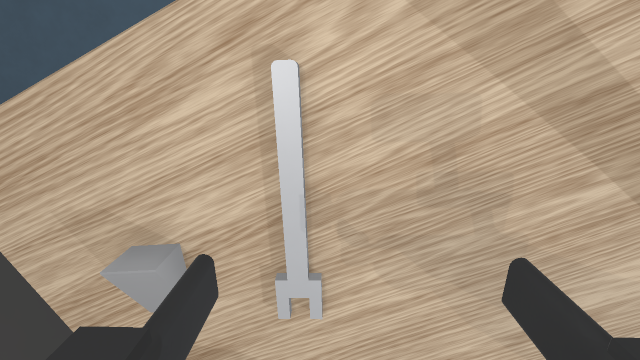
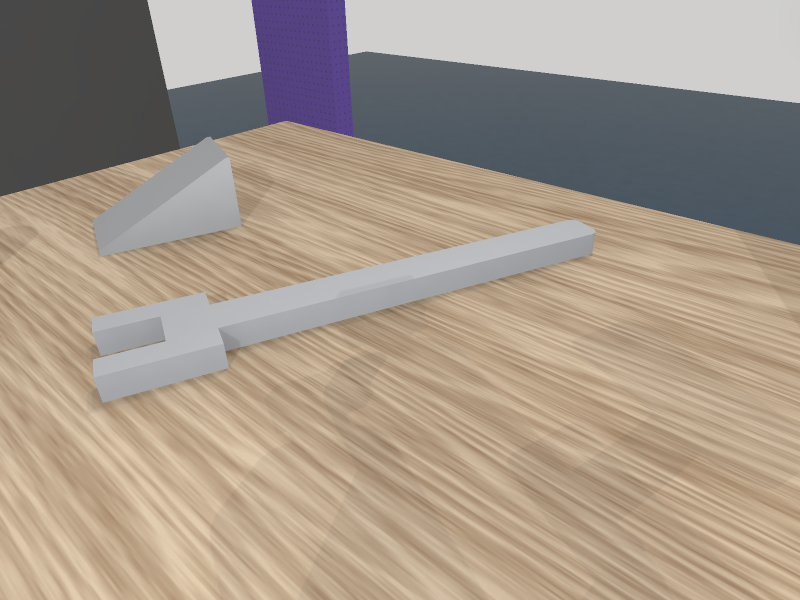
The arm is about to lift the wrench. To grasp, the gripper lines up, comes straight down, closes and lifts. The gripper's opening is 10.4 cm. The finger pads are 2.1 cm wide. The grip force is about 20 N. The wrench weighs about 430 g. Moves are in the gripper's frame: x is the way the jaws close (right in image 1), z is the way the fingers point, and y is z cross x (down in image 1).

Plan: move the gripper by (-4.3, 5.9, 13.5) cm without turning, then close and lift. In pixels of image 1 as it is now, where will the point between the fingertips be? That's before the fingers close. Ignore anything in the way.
(292, 235)

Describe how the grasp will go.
It's held firmly, and lifts cleanly.
